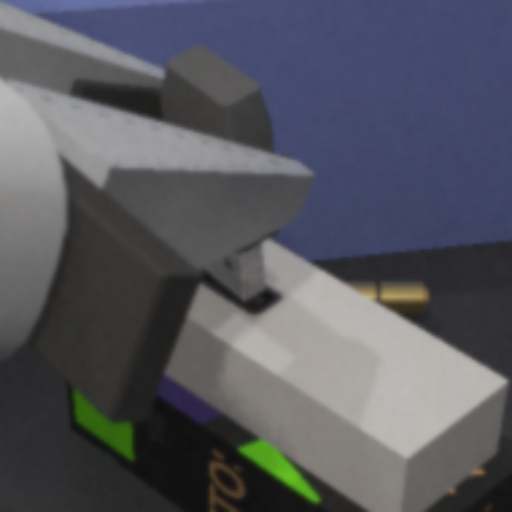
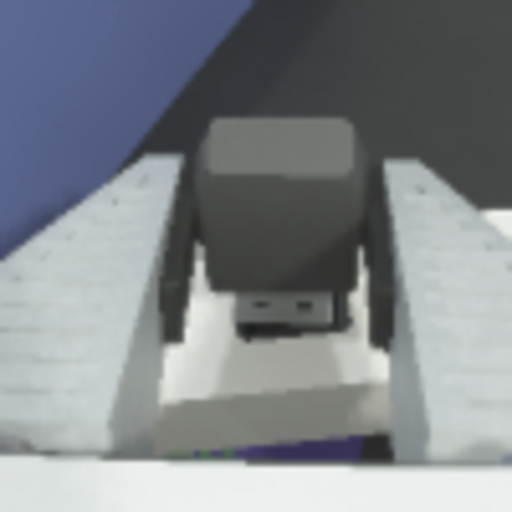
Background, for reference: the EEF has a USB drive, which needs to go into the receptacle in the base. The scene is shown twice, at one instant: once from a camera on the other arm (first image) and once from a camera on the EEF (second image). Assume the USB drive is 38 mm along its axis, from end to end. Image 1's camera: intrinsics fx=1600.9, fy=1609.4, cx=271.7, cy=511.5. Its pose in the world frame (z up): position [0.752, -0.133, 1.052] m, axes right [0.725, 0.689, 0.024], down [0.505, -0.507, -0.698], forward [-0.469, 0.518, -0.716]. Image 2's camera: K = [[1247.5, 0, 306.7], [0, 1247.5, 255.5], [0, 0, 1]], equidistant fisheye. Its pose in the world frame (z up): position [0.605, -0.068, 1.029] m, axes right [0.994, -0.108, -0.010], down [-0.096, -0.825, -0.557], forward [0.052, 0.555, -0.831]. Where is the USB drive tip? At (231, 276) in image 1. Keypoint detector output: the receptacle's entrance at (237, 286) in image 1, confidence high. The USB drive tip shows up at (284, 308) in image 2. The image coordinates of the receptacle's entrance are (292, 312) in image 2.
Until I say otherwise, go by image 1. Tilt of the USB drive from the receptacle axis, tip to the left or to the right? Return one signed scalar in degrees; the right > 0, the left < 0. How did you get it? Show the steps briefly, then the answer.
Tip at (231, 276)
30 mm back along its center line: (216, 120)
If it were straight, that would be at (233, 110)
The difference has a component of 16.2 px to the left
At about 6.9 px/mm, that's 16.2 / 6.9 = 2.3 mm
Its top leans asin(2.3 / 30) = 4° that way, so its tip points to the right
Final answer: 4

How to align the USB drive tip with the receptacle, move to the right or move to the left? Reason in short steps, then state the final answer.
Tip at (231, 276), receptacle at (237, 286)
Gap along the axis ≈ 1.7 mm
Pushed straight in, it lands at (231, 284)
Its miss has a component of 5.7 px to the left
Scale that way ≈ 6.27 px/mm
Offset = 5.7 / 6.27 = 0.9 mm
Final answer: right

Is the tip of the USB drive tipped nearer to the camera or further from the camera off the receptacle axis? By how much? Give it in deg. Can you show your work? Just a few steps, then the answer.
Tip at (231, 276)
30 mm back along its center line: (216, 120)
If it were straight, that would be at (233, 110)
The difference has a component of 9.7 px nearer to the camera
At about 3.77 px/mm, that's 9.7 / 3.77 = 2.6 mm
Its top leans asin(2.6 / 30) = 5° that way, so its tip points further from the camera
Final answer: further, 5°
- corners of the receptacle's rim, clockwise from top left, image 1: (197, 276), (220, 262), (277, 297), (254, 312)
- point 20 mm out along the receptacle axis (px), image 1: (238, 180)
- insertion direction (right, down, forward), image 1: [-0.02, 0.70, 0.72]
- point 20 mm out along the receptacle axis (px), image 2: (288, 220)
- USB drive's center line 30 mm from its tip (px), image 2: (281, 186)
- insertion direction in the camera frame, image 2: [0.01, 0.56, 0.83]
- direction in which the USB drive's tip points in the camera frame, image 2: [-0.01, 0.46, 0.89]
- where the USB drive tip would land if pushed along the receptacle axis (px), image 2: (284, 315)
